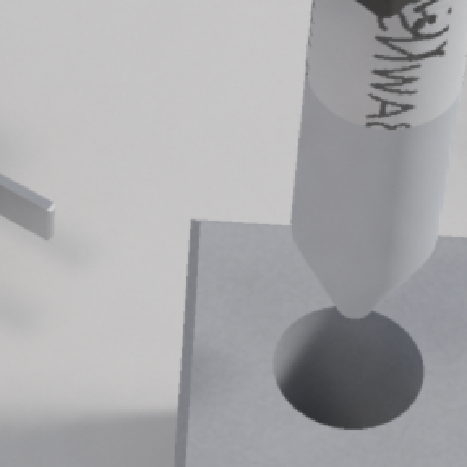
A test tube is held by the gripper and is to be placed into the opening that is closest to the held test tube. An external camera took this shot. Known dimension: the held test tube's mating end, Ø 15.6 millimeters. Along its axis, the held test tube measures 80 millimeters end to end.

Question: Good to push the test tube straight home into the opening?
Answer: Yes. It's lined up and straight, so push it straight in.
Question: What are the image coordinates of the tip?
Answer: x=354, y=304
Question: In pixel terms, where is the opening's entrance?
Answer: x=348, y=367
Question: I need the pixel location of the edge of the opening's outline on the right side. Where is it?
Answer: x=423, y=378
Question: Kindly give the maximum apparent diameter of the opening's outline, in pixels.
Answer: 152
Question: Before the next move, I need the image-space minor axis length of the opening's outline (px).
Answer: 122
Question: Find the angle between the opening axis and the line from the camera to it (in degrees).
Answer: 36
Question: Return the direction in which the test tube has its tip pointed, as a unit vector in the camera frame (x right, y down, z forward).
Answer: [0.01, 0.62, 0.78]
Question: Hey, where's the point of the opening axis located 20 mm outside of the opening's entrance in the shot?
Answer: x=363, y=259
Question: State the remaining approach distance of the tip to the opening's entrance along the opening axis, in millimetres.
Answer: 12 mm
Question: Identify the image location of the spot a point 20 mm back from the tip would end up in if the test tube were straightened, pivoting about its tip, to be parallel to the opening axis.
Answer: x=369, y=190
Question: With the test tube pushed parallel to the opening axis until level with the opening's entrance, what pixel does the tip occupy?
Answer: x=345, y=369
